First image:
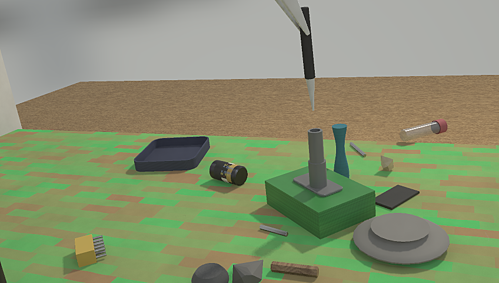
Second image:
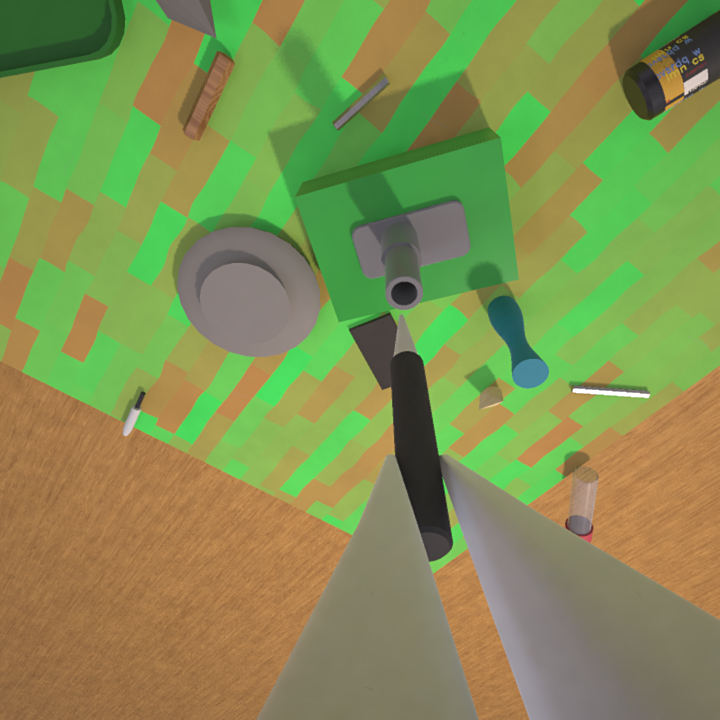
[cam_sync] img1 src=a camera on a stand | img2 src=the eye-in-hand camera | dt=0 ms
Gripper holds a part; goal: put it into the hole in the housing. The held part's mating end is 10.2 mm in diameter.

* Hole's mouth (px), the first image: (315, 130)
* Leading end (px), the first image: (313, 110)
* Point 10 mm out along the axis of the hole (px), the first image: (314, 122)
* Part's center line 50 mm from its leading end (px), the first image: (309, 68)
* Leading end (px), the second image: (401, 316)
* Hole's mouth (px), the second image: (404, 293)
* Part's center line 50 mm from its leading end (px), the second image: (408, 381)
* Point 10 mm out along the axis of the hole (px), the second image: (405, 303)
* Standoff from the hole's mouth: 26 mm
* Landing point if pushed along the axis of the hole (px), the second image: (399, 290)
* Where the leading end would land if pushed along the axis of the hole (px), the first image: (314, 131)
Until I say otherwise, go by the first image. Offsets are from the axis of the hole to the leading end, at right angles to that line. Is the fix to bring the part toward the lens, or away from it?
Away from the lens, 3 mm.
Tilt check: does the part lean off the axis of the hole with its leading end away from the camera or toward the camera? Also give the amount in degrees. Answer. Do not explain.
0°
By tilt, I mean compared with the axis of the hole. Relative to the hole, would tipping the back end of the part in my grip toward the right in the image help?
Yes
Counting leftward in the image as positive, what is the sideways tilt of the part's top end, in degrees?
2°
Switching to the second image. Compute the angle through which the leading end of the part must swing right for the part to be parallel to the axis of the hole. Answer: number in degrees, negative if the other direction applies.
+1
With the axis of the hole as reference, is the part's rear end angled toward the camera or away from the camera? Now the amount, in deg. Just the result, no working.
Toward, 2°
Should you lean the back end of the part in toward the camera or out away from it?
away
